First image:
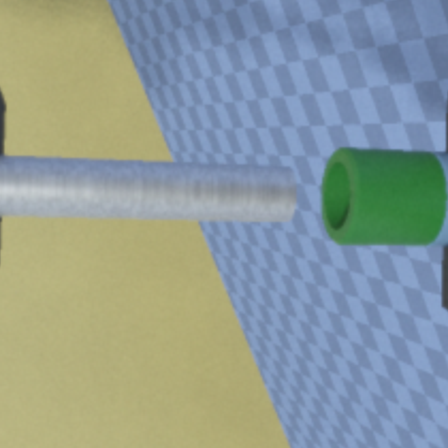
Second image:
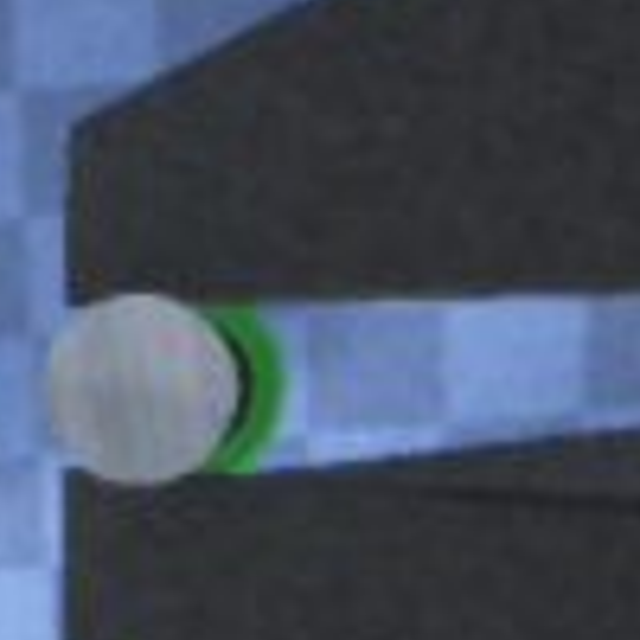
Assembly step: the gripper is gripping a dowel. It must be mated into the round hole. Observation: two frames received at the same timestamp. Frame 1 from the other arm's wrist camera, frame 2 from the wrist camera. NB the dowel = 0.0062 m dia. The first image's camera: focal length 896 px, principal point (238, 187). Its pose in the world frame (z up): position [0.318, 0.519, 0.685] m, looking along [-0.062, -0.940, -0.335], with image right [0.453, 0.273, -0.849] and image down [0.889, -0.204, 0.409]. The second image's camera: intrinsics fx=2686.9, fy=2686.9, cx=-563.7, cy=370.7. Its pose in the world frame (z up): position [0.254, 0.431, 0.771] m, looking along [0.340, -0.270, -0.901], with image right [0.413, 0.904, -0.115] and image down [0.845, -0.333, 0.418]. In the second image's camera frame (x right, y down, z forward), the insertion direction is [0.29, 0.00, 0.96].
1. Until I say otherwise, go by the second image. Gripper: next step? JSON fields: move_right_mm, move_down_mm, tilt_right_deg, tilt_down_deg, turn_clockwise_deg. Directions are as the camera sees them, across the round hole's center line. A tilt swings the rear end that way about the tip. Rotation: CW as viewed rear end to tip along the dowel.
{"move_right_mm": 0.0, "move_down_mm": 0.0, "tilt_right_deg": 0, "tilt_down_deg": 0, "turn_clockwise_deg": 0}

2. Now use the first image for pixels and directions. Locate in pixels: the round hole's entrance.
(337, 195)

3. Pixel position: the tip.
(287, 194)

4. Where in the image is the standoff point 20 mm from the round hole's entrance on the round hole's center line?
(161, 190)

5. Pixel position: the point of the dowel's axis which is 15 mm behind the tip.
(153, 190)

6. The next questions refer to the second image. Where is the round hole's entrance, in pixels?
(175, 385)

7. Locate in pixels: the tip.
(173, 385)

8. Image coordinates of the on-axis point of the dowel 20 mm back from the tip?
(161, 386)

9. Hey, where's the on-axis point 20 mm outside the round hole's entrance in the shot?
(164, 386)

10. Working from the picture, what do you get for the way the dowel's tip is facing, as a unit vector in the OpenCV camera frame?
[0.29, 0.00, 0.96]

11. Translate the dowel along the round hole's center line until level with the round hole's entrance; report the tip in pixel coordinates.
(175, 385)

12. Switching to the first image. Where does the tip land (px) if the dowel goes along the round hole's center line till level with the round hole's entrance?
(337, 195)

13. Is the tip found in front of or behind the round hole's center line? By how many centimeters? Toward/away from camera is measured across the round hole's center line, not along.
0.00 cm

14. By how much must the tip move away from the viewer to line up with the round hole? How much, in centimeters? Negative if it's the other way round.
0.00

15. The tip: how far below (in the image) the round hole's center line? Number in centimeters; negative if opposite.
0.00
